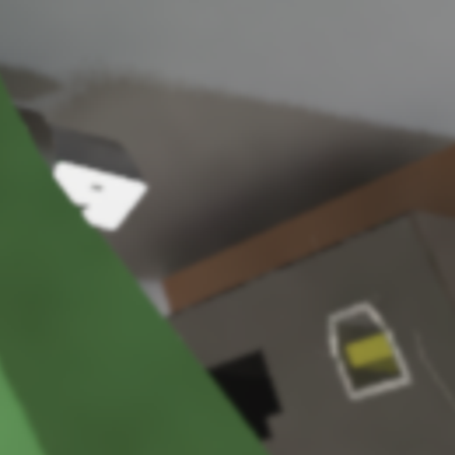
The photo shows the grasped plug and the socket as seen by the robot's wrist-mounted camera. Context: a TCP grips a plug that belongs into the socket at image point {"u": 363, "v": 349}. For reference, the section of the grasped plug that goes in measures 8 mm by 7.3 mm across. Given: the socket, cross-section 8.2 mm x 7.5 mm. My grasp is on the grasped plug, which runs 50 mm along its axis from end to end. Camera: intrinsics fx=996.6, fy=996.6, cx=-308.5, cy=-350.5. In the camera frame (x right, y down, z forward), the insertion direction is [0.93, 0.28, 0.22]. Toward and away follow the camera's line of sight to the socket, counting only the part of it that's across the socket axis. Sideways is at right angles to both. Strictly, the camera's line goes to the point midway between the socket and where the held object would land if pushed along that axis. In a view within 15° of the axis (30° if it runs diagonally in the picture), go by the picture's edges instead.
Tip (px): (120, 181)
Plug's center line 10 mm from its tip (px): (49, 162)
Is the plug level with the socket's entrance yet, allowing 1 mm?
No
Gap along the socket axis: 36 mm
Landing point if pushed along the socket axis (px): (344, 224)
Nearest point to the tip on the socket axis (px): (128, 312)
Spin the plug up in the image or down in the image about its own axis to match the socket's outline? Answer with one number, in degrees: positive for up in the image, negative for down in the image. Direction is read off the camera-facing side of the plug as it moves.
-17
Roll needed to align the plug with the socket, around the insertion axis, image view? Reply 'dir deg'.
cw 17
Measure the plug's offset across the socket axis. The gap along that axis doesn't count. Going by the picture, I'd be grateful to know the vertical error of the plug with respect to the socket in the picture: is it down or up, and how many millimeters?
Up, 14 mm
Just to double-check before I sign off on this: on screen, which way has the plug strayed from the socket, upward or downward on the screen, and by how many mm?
Upward, 14 mm
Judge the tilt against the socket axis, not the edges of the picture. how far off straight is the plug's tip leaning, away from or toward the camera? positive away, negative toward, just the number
-5°
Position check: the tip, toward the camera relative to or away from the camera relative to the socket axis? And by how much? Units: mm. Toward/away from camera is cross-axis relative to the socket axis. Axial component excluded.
Away, 1 mm
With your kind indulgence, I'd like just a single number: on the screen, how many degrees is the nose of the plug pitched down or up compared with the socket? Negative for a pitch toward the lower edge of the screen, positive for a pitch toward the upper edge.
-4°
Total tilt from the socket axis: 6 degrees
